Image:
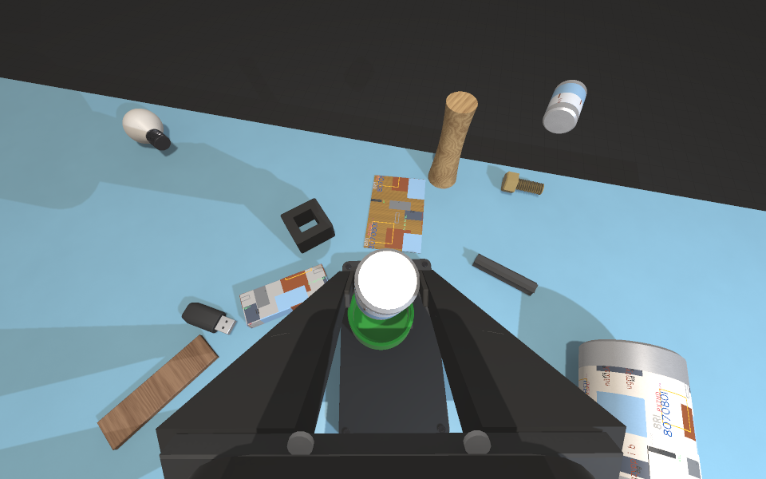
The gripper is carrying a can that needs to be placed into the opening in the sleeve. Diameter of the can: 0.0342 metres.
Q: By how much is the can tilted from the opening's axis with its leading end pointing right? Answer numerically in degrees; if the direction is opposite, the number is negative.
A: -4
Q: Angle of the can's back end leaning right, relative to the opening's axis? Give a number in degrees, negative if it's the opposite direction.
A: 4
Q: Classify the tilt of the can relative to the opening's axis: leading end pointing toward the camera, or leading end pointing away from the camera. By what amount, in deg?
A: away, 10°
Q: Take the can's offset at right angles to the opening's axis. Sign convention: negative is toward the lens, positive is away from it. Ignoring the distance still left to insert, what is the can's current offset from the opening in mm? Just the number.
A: 2.8
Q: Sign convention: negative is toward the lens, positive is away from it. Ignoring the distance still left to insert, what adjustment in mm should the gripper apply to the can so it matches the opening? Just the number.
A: -2.8
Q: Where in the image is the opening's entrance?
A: (380, 311)
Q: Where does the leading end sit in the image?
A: (380, 293)
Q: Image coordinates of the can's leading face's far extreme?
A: (380, 271)
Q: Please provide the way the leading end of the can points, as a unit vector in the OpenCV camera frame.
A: [-0.07, 0.30, 0.95]
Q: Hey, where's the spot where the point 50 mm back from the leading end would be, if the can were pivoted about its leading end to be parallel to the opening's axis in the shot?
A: (380, 264)
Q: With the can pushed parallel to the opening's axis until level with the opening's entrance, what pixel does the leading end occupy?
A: (380, 307)
